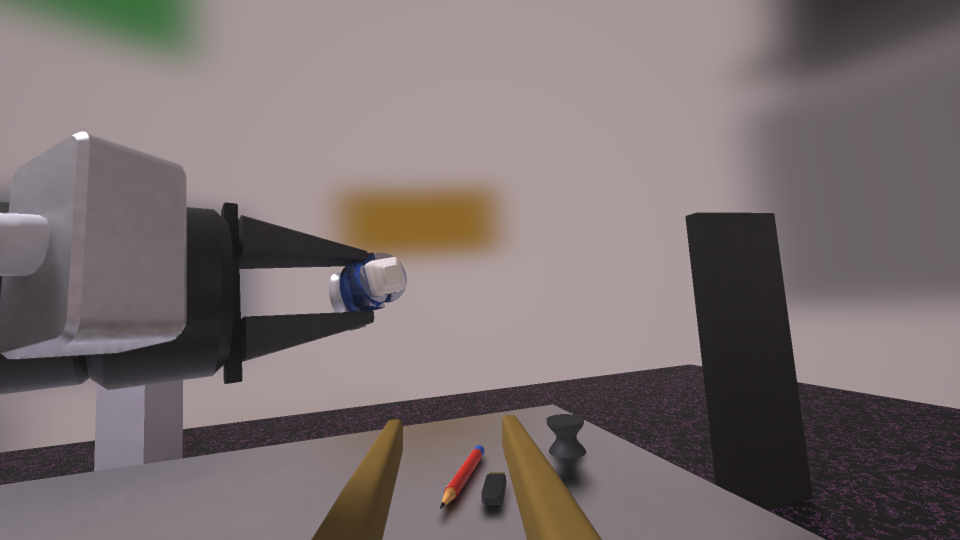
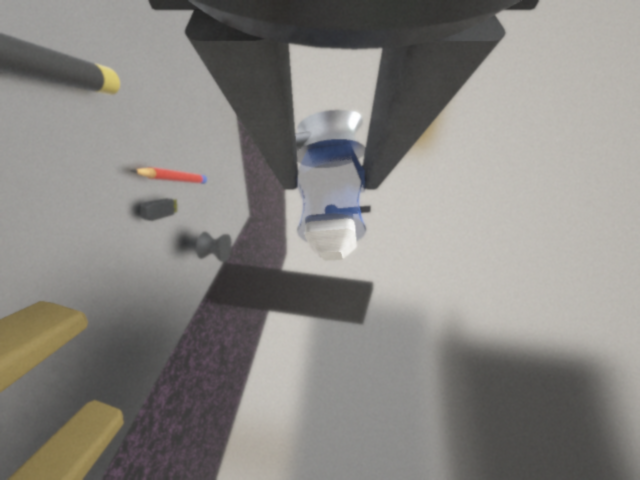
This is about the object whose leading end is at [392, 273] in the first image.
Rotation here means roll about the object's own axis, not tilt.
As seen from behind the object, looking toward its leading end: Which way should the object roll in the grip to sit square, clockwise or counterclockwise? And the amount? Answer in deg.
counterclockwise, 10°
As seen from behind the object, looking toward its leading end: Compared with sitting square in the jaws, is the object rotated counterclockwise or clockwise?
clockwise
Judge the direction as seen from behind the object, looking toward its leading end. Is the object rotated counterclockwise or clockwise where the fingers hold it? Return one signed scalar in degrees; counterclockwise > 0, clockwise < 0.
-10
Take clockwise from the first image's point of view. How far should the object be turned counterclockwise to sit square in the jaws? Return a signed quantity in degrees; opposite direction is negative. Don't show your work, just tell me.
-10
